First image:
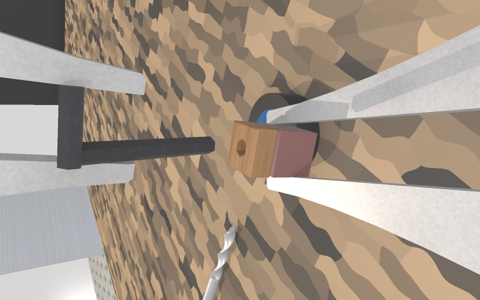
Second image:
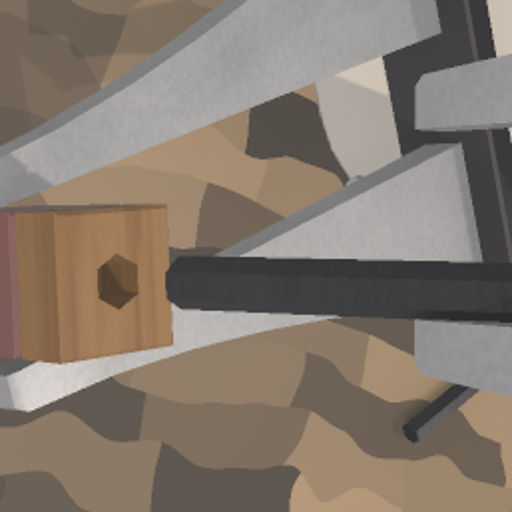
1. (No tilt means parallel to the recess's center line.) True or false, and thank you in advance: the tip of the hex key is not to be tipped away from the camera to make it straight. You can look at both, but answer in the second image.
False

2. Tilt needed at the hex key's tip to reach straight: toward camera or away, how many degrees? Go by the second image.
Away, 16.5°

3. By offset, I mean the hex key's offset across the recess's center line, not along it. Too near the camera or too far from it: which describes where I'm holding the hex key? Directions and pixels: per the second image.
Too near the camera.
